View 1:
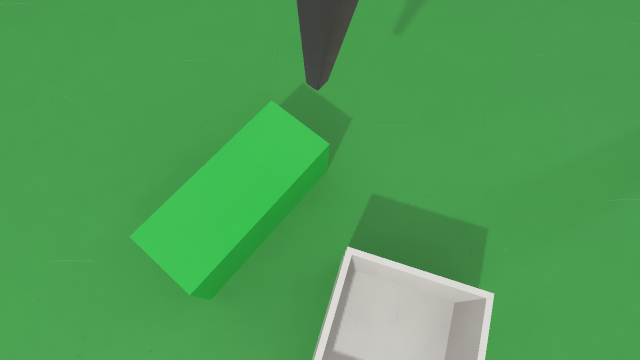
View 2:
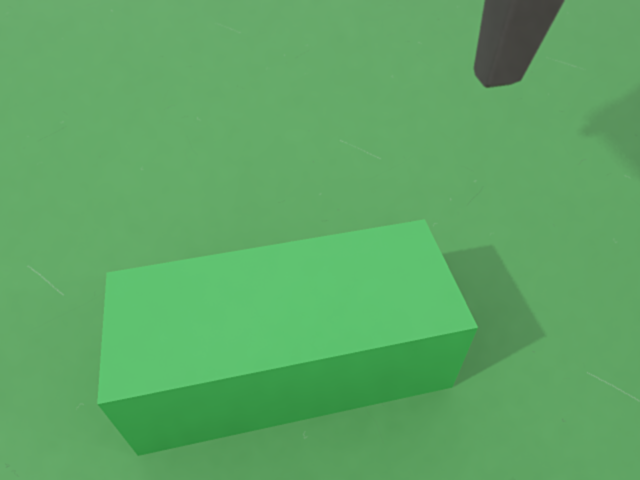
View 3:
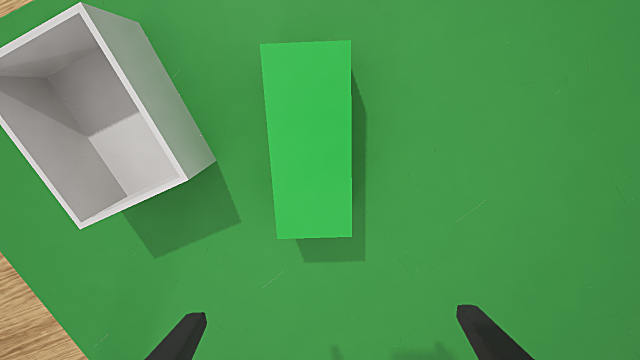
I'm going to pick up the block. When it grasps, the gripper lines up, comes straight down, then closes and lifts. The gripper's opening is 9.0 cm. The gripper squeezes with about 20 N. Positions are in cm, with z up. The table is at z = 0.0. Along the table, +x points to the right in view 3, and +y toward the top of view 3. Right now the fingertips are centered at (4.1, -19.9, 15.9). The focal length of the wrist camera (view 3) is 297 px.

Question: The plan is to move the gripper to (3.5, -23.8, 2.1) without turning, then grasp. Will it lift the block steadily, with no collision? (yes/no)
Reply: no

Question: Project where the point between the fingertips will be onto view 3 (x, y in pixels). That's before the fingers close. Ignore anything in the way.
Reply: (318, 232)

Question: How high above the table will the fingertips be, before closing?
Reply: 2.1 cm
